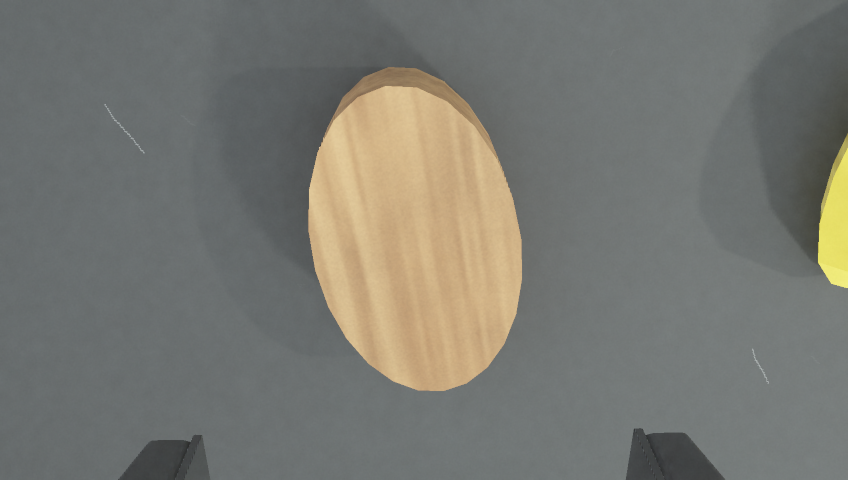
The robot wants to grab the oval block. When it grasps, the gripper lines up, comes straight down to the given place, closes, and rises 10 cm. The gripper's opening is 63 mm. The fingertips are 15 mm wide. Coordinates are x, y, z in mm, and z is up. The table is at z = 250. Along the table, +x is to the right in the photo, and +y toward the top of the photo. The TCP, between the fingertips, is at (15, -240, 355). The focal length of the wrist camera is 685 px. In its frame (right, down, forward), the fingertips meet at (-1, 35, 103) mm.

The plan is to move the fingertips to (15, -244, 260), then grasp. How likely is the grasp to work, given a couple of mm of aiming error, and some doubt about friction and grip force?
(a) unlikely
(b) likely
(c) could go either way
b

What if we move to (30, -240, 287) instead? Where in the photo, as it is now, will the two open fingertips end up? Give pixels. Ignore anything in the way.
(347, 264) and (608, 261)

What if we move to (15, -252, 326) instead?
(257, 413) and (577, 409)

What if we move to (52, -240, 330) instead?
(447, 369) and (786, 365)

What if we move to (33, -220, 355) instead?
(317, 364) and (769, 358)

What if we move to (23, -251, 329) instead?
(294, 419) and (623, 414)
